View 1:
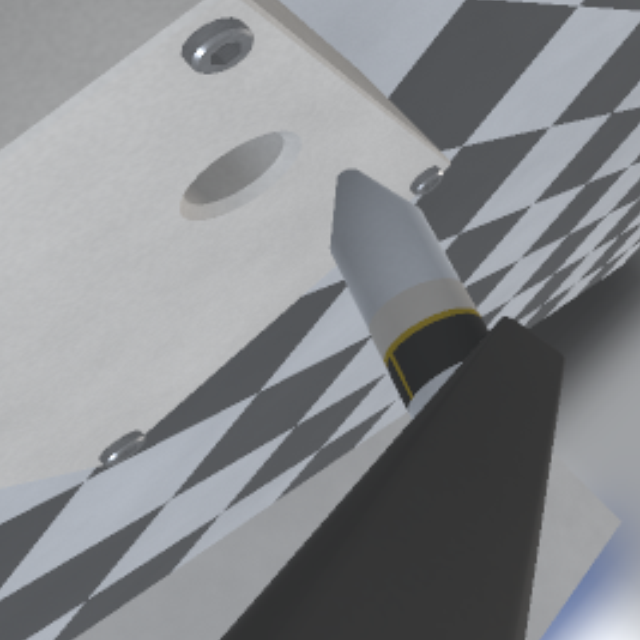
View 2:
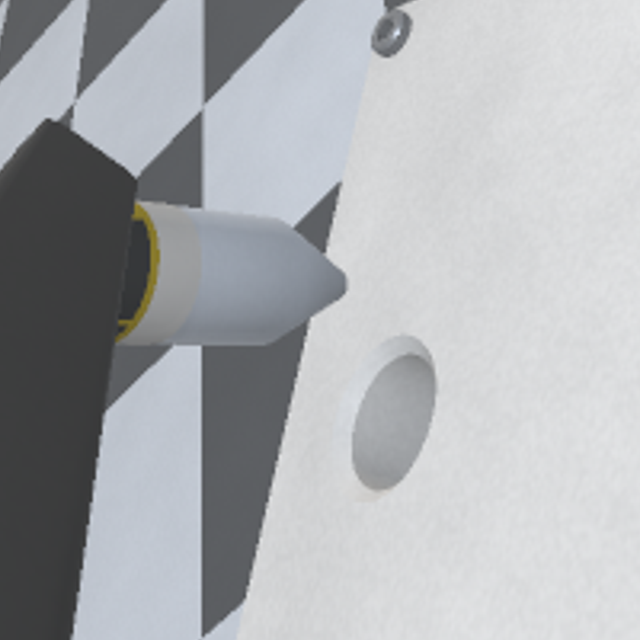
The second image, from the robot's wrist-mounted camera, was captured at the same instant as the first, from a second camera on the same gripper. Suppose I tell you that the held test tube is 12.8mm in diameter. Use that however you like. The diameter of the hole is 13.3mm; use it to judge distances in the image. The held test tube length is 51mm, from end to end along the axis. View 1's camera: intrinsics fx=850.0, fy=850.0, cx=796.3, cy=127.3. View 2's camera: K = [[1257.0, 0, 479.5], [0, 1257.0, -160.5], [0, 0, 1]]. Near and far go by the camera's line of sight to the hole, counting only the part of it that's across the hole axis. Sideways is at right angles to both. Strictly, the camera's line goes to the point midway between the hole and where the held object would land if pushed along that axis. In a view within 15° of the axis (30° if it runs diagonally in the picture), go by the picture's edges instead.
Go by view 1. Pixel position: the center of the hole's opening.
(243, 175)
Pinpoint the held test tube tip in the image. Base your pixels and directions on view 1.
(348, 175)
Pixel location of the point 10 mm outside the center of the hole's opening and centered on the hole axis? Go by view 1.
(295, 229)
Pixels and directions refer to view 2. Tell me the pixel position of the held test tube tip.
(336, 284)
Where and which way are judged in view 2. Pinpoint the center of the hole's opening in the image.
(382, 415)
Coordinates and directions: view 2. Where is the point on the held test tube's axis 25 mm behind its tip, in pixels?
(161, 273)
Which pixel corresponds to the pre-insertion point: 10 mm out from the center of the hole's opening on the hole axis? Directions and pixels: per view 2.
(305, 384)
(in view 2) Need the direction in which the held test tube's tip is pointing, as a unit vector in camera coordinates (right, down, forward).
[0.59, 0.31, 0.74]
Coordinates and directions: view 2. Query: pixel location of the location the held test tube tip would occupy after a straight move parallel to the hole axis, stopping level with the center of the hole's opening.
(364, 297)
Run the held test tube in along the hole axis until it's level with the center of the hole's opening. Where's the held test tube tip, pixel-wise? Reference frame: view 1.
(330, 157)
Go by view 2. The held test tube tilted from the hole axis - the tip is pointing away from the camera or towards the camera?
Away
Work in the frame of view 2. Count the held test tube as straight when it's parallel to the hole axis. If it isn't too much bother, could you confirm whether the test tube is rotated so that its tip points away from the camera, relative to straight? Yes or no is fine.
Yes
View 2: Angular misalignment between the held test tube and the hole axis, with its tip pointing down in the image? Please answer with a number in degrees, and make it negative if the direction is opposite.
-14.1
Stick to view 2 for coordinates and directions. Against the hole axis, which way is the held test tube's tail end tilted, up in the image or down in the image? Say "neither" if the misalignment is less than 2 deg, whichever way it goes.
Down
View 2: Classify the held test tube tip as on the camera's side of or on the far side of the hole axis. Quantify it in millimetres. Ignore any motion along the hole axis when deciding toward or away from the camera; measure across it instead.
Far side, 11.7 mm
